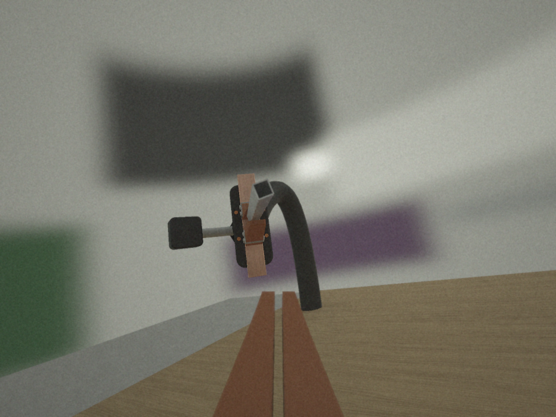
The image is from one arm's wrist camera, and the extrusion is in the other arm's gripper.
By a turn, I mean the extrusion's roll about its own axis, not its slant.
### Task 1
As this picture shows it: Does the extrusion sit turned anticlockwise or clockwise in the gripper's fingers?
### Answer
Anticlockwise
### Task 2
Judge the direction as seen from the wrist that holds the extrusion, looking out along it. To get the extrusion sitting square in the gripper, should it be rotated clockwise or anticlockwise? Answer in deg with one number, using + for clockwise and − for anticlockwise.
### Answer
-16
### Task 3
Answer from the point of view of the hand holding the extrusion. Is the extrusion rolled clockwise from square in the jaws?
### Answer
Yes
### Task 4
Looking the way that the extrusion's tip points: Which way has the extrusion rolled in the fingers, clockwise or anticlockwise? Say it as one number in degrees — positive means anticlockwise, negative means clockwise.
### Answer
-16
